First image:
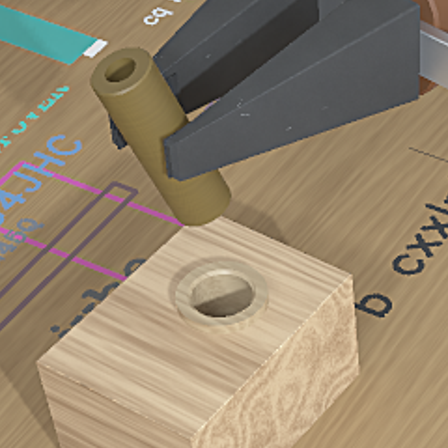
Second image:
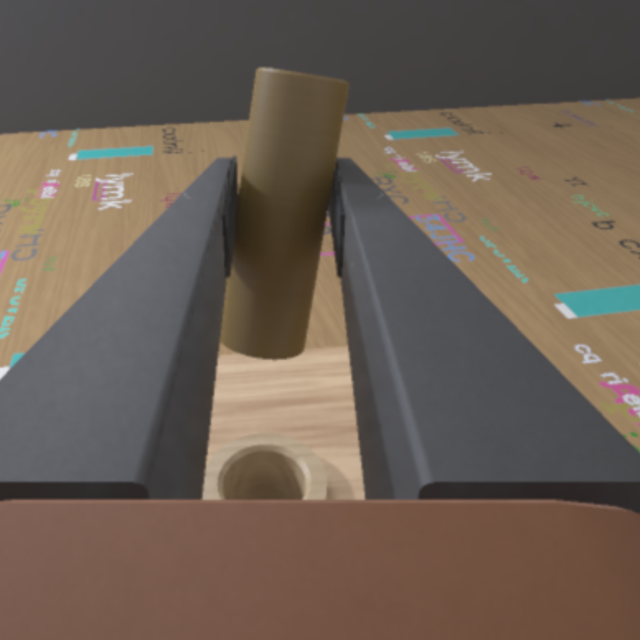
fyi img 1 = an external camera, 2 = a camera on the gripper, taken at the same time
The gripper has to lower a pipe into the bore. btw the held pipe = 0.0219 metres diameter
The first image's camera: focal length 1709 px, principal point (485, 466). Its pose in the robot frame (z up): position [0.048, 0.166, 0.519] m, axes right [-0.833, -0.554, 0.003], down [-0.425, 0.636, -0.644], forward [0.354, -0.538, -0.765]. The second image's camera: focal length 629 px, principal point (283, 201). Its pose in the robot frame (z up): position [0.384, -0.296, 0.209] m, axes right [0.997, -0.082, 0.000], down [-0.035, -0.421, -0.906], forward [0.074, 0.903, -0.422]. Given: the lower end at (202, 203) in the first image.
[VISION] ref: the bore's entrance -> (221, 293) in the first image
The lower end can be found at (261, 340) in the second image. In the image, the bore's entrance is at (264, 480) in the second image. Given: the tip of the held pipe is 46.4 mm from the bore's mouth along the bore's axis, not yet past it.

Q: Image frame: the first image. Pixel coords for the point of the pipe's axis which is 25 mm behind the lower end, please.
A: (173, 155)
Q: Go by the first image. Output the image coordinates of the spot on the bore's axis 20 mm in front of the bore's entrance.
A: (215, 254)
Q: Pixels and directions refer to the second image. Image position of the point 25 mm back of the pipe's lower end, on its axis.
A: (276, 245)
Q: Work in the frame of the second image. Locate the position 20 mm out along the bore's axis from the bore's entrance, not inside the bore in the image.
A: (263, 426)
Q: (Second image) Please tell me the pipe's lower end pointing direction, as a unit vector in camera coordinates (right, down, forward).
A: [-0.15, 0.97, 0.17]
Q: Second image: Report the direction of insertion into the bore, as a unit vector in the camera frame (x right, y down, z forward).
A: [0.00, 0.91, 0.42]
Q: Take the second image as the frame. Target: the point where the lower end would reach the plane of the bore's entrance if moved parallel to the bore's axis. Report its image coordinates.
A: (264, 474)
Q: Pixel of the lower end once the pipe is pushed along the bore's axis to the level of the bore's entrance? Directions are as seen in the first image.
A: (217, 296)
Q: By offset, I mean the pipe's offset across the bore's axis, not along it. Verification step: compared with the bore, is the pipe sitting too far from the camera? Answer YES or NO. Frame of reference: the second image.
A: YES
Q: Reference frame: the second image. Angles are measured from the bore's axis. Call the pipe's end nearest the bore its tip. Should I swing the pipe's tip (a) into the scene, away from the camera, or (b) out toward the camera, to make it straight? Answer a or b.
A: a
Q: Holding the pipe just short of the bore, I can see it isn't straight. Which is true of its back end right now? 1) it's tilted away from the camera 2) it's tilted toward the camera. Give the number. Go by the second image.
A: 1
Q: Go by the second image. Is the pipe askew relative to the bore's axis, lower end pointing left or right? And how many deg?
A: 9° left
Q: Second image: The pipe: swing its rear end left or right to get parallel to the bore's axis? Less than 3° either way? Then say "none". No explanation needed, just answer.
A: left
